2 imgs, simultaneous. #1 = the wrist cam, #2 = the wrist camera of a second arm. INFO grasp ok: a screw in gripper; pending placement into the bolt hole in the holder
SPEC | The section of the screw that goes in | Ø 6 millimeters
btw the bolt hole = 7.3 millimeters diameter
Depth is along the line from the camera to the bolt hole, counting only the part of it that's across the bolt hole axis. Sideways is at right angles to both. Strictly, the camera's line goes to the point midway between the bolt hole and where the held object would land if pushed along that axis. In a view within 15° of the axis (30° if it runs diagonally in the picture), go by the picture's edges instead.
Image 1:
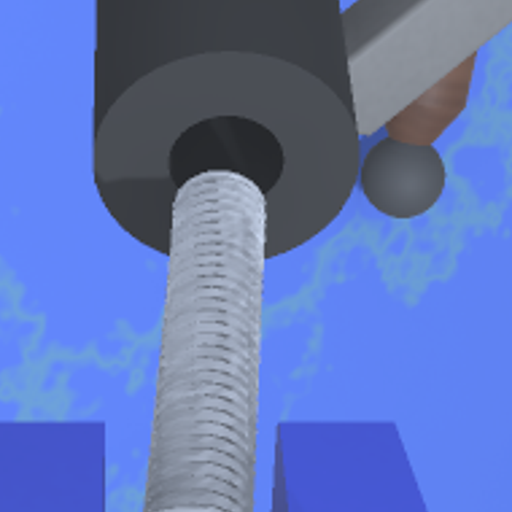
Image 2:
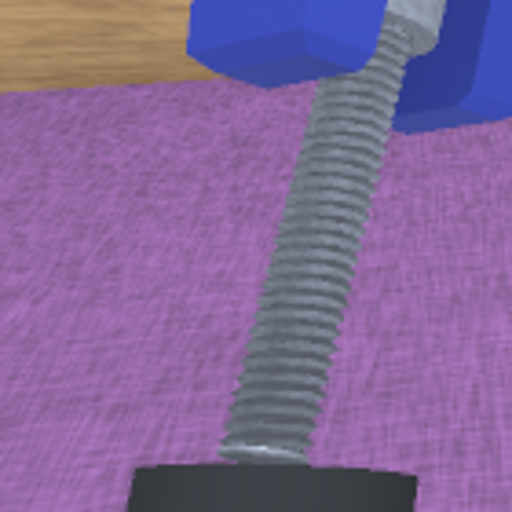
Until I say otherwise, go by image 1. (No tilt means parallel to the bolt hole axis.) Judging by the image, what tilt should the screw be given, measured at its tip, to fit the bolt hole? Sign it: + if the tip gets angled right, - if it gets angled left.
-4°
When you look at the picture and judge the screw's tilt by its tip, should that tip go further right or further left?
The tip should go further left.
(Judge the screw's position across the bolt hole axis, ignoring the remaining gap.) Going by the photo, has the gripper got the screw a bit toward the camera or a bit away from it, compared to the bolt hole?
A bit away from the camera, 2.6 mm.
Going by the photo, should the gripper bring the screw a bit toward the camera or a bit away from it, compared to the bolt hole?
A bit toward the camera, 2.6 mm.
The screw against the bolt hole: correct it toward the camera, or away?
toward the camera
